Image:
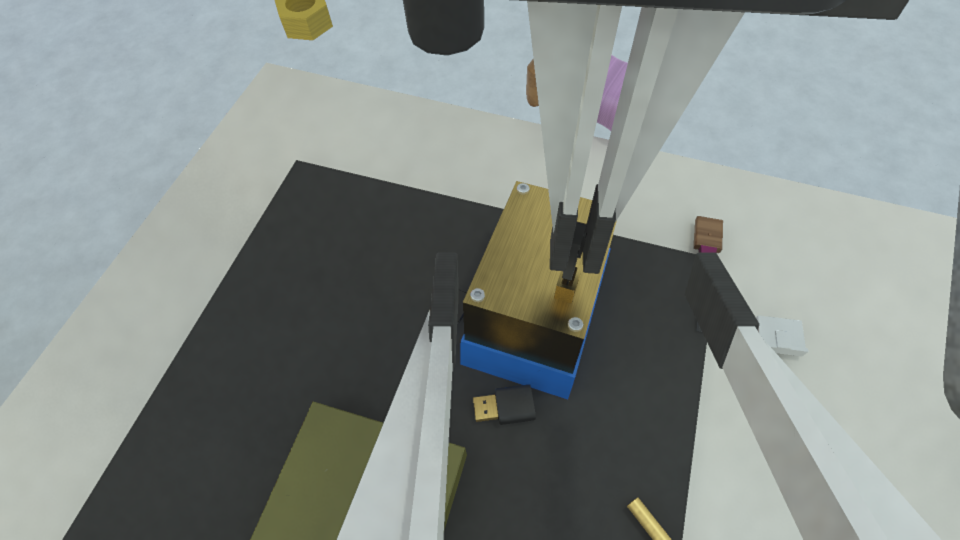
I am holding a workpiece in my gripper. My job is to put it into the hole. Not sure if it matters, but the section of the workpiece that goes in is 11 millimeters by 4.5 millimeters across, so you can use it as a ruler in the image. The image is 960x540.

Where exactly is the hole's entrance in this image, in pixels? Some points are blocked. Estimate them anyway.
(569, 275)

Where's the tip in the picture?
(569, 270)

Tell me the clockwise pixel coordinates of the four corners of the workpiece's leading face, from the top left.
(567, 260), (576, 262), (571, 280), (561, 278)

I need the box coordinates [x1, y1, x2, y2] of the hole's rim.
[560, 264, 577, 286]

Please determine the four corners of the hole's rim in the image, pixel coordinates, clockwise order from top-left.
(567, 264), (577, 267), (571, 286), (560, 283)

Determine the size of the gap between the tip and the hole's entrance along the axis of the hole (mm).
2

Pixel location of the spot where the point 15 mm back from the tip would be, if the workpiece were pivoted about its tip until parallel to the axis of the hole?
(573, 250)

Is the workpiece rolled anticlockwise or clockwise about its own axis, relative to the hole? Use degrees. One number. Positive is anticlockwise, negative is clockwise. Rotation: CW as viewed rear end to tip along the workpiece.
1

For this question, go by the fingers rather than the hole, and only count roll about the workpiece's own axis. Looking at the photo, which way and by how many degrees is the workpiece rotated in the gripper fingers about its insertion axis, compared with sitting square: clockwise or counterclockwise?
clockwise, 13°

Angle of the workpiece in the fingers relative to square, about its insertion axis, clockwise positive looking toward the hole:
+13°

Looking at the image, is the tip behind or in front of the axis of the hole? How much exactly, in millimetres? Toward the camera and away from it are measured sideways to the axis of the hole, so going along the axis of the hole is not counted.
1 mm behind

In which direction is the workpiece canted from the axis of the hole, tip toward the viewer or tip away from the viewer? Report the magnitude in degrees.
0 degrees

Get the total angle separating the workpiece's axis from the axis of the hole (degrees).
0
